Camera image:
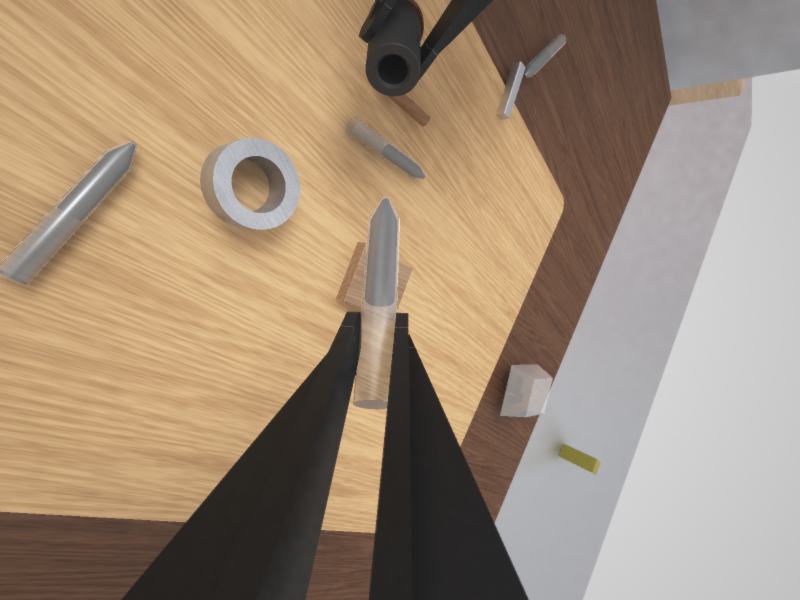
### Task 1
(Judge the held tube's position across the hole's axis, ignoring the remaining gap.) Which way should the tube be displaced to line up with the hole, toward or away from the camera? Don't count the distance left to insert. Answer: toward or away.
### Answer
toward
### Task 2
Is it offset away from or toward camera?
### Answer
Away
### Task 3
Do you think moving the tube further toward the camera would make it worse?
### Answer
No
